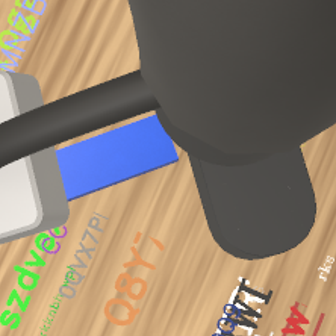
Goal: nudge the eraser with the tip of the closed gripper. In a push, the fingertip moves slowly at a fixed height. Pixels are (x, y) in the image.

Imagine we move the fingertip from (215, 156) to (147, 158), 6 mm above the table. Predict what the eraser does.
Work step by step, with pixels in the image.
In the image, it goes mostly left.
The center of mass is at (111, 158).
The push's line passes through the center of mass.
Pushing left, through the center of mass, slides it with almost no turn.
Answer: It slides along with almost no turn.
